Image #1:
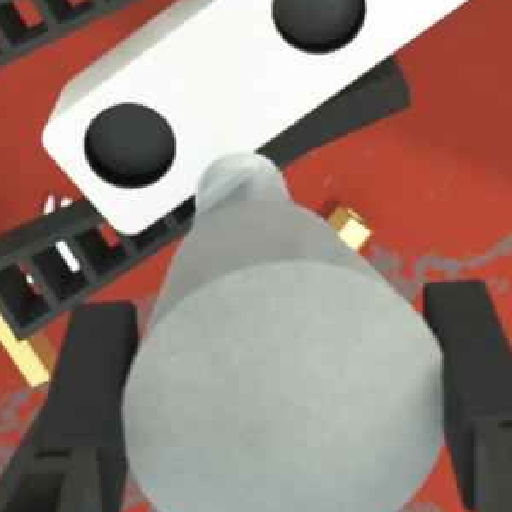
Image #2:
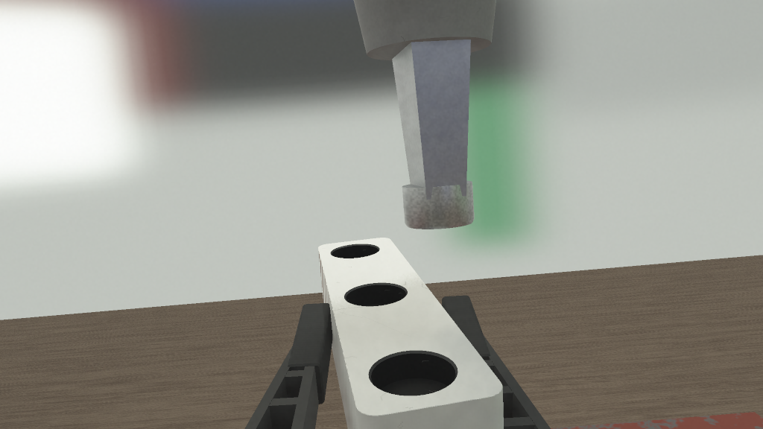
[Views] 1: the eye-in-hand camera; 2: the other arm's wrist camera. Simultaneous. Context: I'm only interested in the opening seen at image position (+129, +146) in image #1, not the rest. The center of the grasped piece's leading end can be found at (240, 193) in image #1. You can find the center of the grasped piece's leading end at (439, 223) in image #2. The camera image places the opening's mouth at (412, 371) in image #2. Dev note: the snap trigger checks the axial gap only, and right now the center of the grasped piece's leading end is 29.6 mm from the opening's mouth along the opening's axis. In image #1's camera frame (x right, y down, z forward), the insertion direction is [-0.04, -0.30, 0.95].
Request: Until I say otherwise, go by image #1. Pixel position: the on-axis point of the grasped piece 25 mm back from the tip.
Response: (250, 241)

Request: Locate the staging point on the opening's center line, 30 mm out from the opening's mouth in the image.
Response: (116, 200)

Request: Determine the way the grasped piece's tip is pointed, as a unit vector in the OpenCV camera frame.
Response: [-0.12, -0.25, 0.96]

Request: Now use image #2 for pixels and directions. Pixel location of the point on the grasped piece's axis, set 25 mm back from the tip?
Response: (433, 128)

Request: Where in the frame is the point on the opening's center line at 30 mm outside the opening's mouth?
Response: (405, 249)

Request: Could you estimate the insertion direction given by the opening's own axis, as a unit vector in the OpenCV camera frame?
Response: [0.07, 0.97, 0.22]

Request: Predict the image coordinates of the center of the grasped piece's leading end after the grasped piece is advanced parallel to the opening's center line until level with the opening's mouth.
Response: (444, 327)

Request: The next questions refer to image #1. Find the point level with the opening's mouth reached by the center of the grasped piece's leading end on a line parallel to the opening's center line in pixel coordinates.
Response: (241, 140)

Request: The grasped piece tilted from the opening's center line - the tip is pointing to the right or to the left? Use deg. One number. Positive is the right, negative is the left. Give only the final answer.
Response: -4

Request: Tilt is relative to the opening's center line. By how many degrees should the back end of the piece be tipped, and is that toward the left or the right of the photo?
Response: 4°, toward the left.

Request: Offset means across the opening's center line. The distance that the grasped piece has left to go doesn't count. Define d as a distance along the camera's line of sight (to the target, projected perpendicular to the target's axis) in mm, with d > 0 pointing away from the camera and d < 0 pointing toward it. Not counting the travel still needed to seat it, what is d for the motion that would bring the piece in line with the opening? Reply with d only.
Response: 4.8

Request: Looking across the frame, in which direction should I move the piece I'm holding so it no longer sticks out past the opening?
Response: To the left.

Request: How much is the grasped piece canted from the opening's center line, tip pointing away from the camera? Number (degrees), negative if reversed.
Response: 3

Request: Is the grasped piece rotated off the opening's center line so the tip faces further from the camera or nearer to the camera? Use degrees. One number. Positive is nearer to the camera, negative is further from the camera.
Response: -3

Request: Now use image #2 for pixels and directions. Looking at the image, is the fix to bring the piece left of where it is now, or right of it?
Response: The fix is to bring it left.

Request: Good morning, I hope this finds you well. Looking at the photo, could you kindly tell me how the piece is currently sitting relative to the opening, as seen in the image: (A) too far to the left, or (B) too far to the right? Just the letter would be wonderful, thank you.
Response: B
